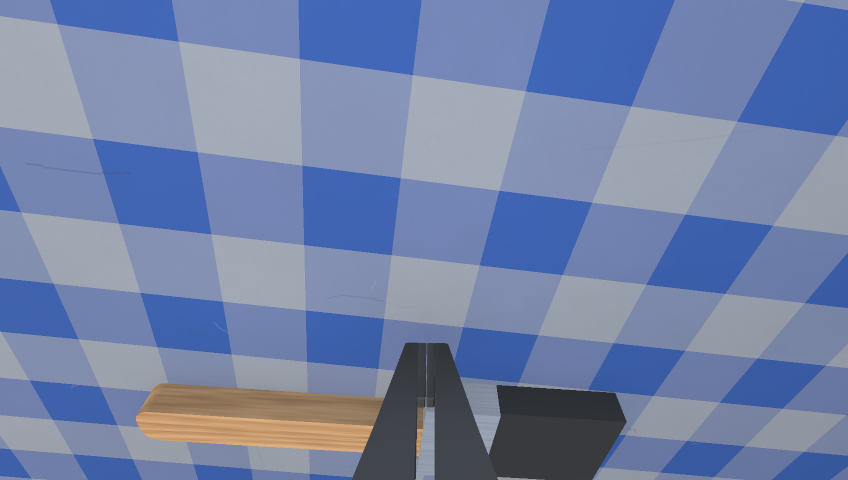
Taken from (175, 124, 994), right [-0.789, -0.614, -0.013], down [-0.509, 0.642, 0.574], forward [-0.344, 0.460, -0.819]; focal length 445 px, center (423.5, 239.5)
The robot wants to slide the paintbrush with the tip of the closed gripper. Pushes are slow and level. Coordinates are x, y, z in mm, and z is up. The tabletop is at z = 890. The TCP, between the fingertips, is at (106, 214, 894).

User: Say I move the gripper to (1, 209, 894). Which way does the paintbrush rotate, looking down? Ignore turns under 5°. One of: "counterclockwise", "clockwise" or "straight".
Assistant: clockwise

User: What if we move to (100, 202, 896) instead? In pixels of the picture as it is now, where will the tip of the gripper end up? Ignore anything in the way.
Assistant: (464, 337)

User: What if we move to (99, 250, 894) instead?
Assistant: (381, 406)

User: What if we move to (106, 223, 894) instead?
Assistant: (409, 361)

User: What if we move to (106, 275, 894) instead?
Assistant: (330, 429)
